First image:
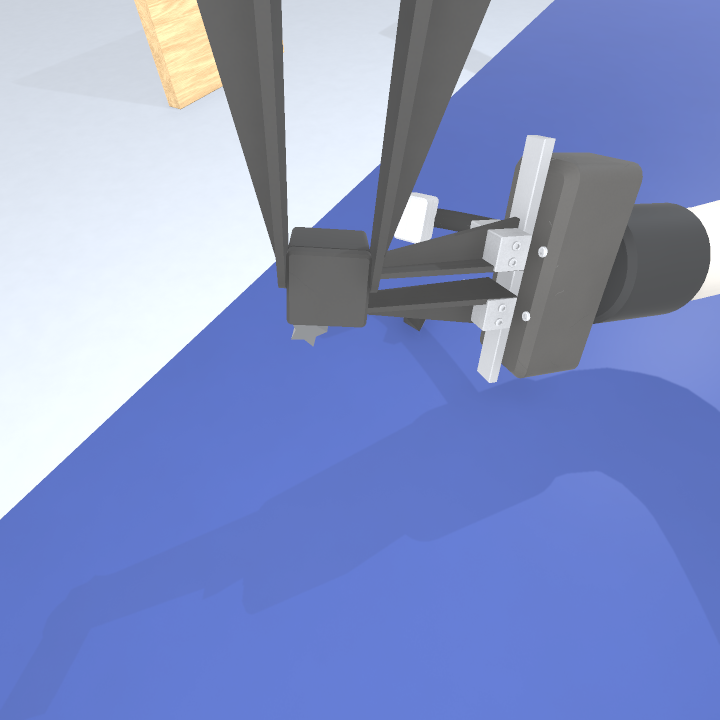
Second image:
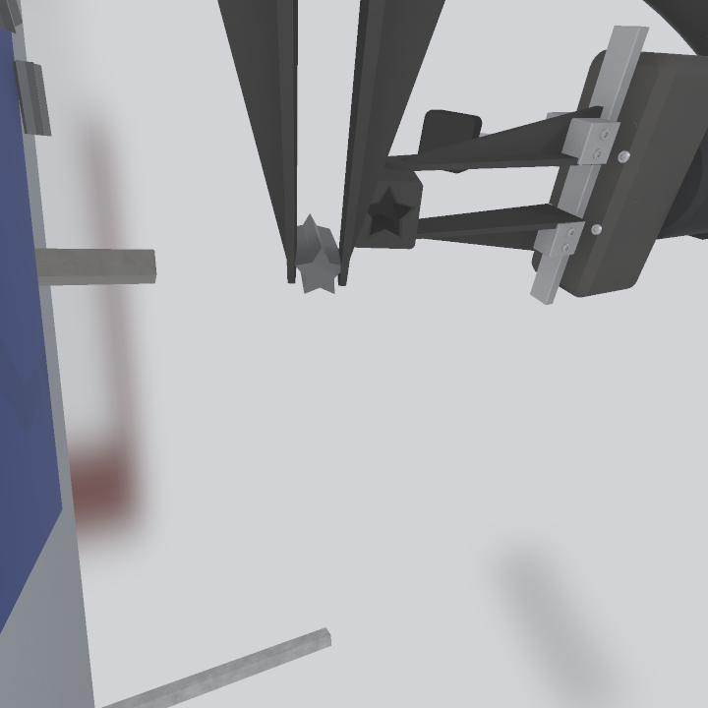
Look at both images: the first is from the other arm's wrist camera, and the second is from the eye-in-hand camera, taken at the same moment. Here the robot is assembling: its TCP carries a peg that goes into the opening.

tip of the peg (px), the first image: (306, 330)
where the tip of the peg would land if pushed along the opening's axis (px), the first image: (306, 333)
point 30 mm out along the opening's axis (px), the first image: (328, 238)
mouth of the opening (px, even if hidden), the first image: (328, 263)
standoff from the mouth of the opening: 0.0024 m
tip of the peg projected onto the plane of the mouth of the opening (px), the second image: (309, 232)
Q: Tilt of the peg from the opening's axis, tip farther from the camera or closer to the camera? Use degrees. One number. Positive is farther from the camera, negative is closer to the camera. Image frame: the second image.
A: 4
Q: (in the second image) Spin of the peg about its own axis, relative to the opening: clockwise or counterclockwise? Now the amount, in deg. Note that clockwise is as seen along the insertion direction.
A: 2° clockwise
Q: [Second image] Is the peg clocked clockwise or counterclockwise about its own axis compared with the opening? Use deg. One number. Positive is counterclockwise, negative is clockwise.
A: -2
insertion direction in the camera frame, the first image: [0.06, 0.53, -0.85]
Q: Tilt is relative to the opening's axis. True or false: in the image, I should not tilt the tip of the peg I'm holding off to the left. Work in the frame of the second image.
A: True
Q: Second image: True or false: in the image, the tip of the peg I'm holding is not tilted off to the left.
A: False
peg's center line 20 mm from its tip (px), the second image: (314, 251)
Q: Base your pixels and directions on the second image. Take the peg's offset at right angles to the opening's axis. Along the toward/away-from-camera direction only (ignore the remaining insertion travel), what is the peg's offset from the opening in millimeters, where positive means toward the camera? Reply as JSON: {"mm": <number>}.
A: {"mm": -1.6}
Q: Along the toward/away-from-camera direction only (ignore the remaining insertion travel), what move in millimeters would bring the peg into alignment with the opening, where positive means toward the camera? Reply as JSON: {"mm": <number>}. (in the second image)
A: {"mm": 1.6}
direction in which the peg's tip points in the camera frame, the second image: [-0.16, -0.51, 0.85]
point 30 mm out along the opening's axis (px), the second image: (397, 246)
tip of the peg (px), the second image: (309, 234)
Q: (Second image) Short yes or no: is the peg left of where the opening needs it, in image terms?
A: Yes
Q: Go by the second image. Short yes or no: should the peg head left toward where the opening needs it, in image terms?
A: No
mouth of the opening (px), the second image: (386, 216)
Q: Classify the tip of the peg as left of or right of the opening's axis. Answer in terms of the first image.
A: left
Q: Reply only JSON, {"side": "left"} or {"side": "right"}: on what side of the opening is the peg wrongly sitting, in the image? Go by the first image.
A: {"side": "left"}
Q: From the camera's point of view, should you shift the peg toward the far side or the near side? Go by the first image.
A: The near side
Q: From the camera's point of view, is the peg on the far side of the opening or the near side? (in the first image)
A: The far side
